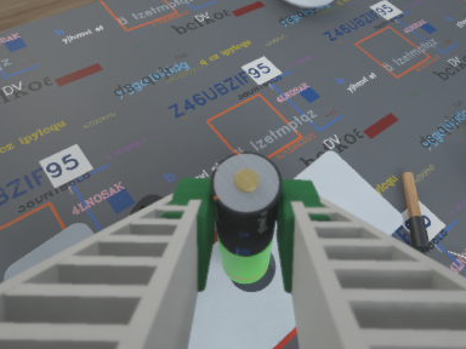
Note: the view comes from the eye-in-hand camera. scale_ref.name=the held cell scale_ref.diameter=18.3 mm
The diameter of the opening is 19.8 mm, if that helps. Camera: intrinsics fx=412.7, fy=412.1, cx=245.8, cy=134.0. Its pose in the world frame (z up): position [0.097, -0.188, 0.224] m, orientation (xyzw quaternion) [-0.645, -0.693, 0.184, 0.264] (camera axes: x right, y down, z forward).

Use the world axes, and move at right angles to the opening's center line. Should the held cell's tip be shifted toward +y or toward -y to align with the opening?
+y
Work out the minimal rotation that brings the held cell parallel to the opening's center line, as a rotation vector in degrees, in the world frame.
[4, 6, 0]
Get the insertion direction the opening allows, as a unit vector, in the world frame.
[-0.16, 0.18, -0.97]
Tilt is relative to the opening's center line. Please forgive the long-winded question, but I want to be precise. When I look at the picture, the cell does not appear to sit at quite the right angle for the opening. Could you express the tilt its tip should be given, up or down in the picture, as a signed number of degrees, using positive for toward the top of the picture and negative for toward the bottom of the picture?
+6°
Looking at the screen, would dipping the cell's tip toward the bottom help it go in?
No
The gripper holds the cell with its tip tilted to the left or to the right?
The tip is tilted to the left.
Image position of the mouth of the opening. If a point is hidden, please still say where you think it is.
(251, 266)
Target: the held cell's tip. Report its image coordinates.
(245, 259)
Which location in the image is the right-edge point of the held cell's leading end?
(268, 259)
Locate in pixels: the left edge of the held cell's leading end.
(221, 259)
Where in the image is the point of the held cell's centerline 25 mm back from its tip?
(245, 236)
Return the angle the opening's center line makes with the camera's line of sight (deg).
11
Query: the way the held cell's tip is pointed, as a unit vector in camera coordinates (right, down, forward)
[-0.01, 0.56, 0.83]
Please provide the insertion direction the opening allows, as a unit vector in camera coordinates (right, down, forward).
[0.06, 0.47, 0.88]
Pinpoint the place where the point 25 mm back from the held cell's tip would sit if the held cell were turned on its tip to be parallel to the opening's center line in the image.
(240, 244)
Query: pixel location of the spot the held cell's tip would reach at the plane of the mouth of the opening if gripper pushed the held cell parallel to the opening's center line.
(246, 265)
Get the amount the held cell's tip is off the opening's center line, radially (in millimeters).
2.0
